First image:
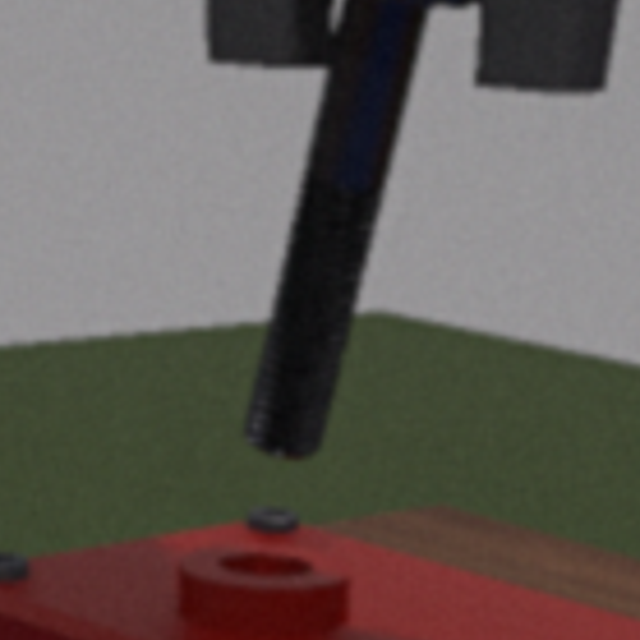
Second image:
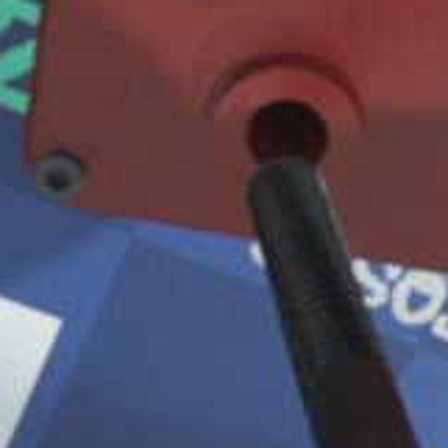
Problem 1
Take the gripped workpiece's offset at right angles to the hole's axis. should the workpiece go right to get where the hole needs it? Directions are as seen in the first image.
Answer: no

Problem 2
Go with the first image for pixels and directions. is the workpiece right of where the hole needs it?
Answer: yes

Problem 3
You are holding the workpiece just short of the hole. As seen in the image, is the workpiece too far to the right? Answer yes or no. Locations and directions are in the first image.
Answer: Yes

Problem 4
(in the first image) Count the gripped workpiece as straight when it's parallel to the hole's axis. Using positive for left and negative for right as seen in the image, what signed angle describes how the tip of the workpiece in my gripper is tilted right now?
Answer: 9°

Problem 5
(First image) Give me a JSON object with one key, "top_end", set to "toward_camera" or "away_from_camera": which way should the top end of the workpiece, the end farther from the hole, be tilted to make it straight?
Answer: {"top_end": "away_from_camera"}
